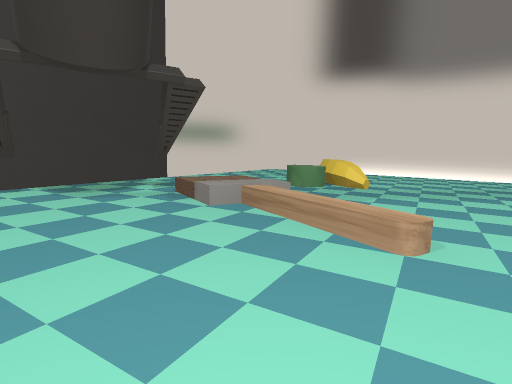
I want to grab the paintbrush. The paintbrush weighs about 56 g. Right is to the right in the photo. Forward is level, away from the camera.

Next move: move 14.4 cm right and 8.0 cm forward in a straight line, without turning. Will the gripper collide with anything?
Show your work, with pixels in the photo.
Path of the gripper's tip: [92, 155] to [277, 158]
Height above the table: 2.9 cm to 2.9 cm
Nothing is in the way.
Answer: No
